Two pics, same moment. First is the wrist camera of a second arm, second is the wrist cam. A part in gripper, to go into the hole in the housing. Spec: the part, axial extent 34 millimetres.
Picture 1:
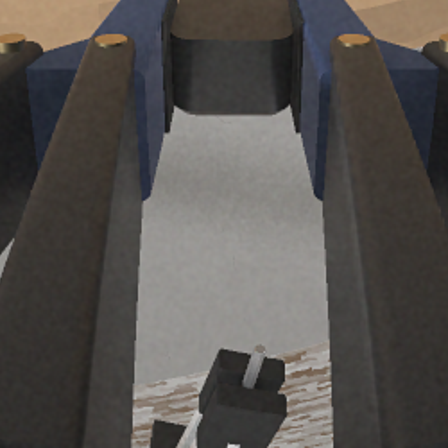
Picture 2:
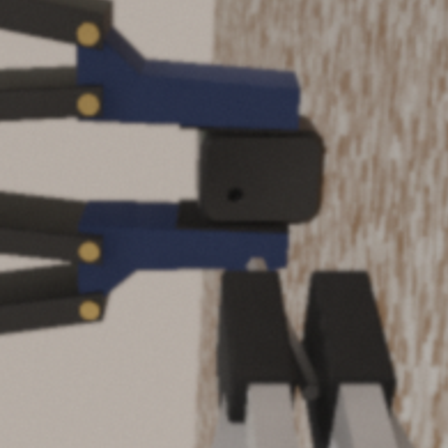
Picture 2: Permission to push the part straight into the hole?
Not yet. Tilt the part's rear end 5° left and 11° towards the camera, pivoting on its leading end. Turn it 20° clockwise, as seen from its rear end. Move the part 11.0 mm away from the camera. Then guide it straight in.
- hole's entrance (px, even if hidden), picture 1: x=213, y=98
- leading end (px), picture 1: x=260, y=349
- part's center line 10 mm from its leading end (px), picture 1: x=253, y=369
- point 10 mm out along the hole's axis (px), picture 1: x=214, y=142
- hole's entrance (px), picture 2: x=235, y=195
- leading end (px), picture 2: x=255, y=265
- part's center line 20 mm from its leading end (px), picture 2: x=285, y=334
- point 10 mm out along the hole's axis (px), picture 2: x=239, y=209
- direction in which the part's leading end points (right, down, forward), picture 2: [-0.13, -0.54, 0.83]
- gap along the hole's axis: 69.6 mm
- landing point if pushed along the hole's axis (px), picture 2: x=224, y=150
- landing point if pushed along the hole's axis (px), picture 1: x=267, y=105
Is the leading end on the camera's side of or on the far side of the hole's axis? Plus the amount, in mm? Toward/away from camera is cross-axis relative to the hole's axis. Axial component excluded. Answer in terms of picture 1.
3.0 mm to the camera's side
